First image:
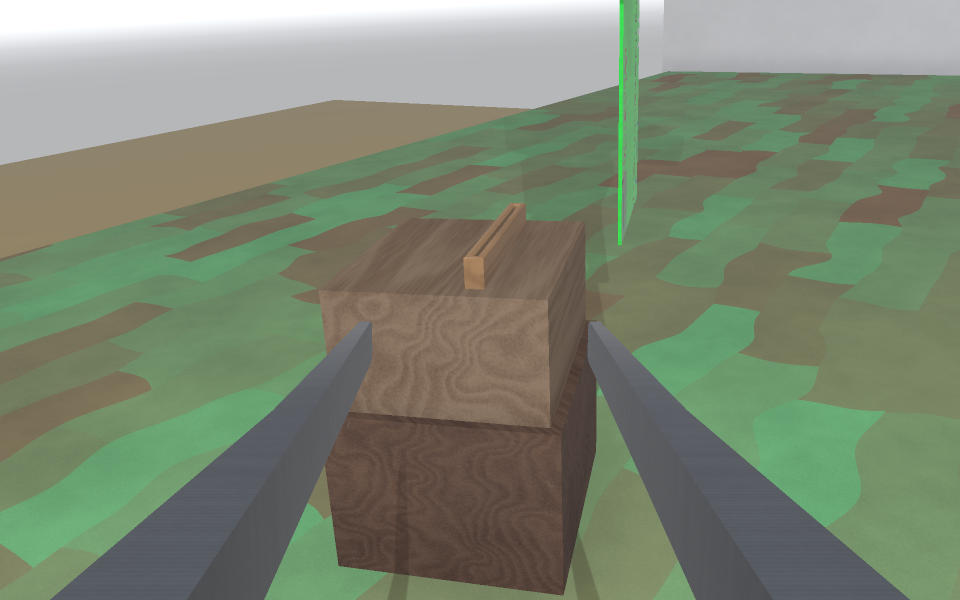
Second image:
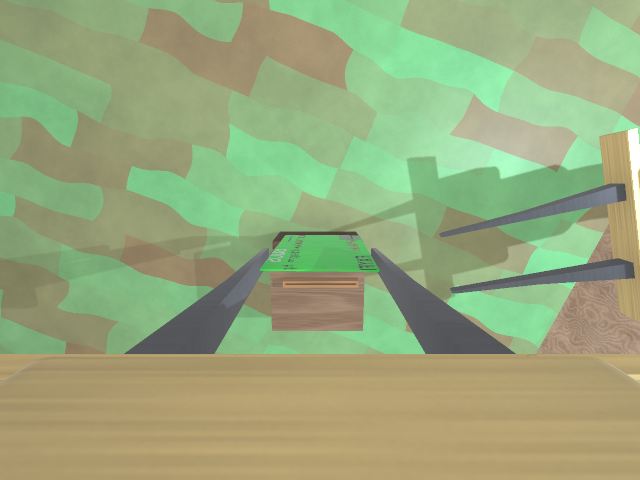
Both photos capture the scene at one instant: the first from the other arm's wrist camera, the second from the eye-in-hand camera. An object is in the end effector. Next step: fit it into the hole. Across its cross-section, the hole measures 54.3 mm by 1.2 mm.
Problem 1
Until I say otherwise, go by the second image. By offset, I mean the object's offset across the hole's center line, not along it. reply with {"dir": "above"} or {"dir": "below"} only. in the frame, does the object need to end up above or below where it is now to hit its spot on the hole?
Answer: {"dir": "below"}

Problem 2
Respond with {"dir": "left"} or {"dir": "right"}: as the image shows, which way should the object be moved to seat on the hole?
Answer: {"dir": "left"}

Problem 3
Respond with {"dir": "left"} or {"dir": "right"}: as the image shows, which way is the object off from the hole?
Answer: {"dir": "right"}
